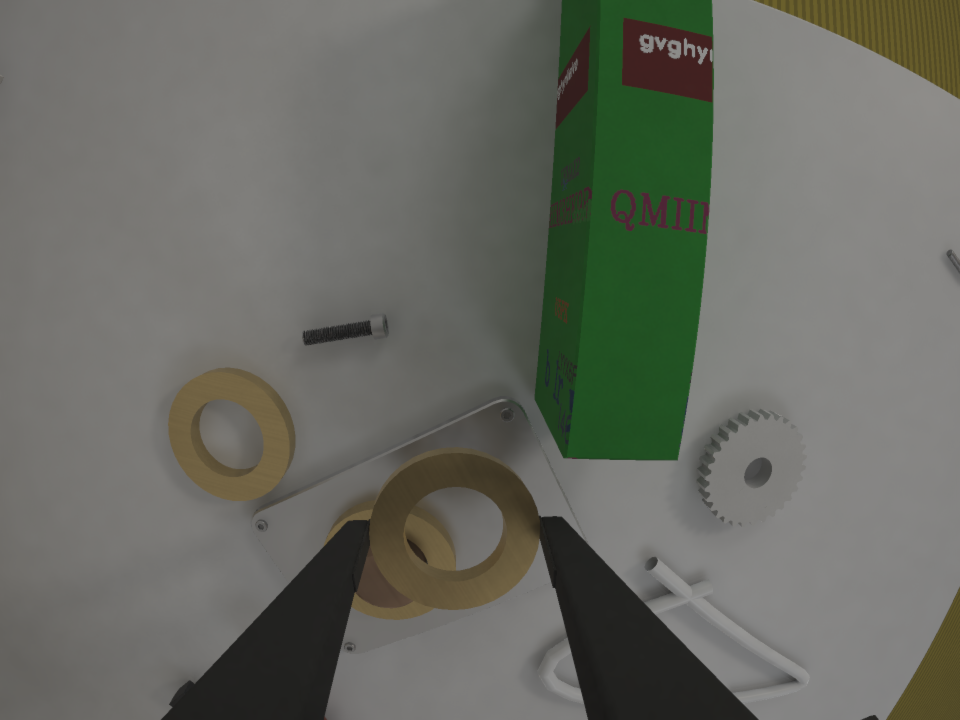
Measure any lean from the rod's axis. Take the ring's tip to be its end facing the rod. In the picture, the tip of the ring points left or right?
left
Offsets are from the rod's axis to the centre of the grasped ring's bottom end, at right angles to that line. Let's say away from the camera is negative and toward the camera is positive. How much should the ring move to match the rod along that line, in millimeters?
-31.9 mm
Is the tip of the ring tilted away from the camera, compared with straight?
Yes
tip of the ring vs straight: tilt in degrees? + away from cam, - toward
+9°
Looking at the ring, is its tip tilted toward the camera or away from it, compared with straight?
away
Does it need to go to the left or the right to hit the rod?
left
